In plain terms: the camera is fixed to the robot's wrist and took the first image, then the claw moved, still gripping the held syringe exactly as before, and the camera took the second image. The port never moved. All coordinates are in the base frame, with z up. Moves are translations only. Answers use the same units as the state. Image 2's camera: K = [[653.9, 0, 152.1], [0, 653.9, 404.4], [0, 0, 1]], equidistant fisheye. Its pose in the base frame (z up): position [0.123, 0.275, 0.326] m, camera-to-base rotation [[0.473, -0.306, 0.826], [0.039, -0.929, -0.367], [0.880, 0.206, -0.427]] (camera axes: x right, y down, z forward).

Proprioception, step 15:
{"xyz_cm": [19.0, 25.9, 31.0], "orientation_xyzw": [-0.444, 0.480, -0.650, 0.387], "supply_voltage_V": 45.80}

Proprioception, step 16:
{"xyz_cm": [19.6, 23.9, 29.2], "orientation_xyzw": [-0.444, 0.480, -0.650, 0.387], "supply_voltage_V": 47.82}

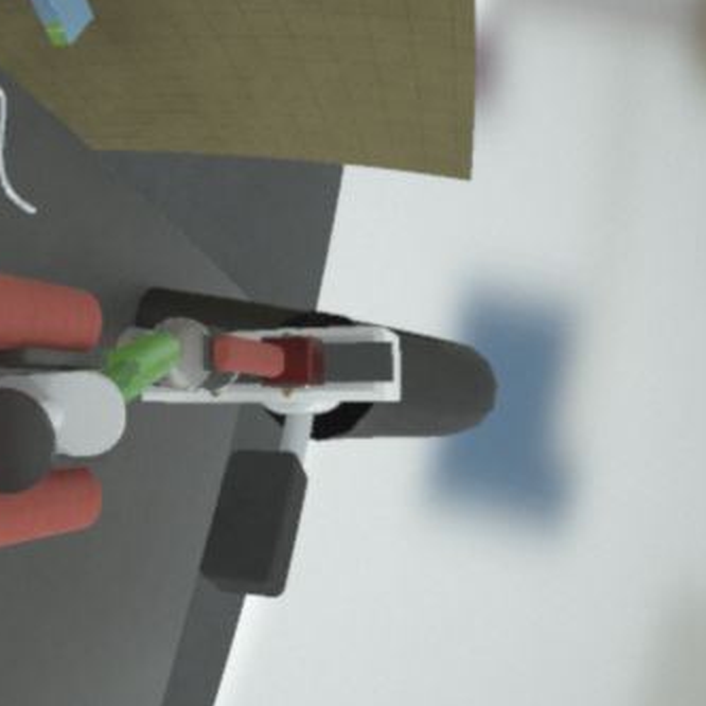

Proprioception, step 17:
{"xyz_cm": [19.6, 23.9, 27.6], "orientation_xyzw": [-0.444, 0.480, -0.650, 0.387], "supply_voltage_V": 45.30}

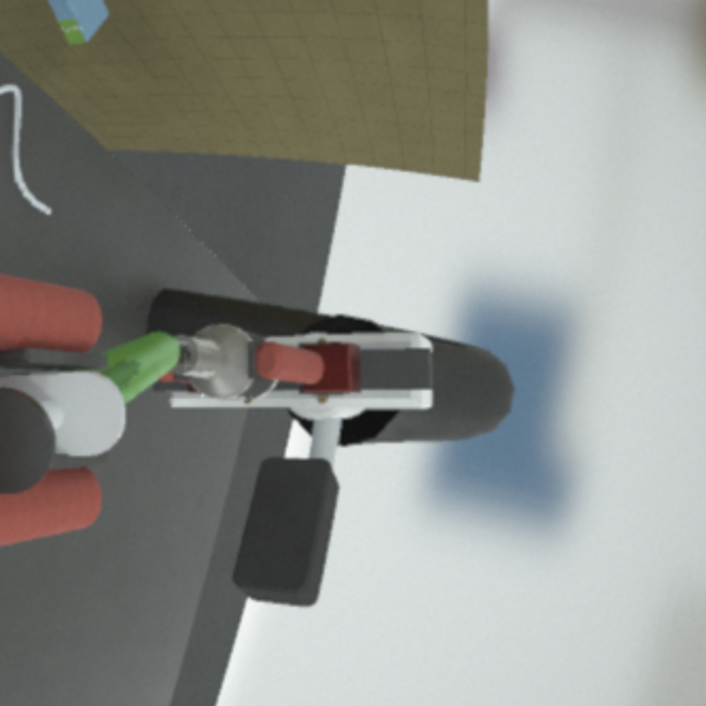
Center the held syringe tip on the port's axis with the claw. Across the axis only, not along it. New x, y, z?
[19.5, 23.7, 27.4]
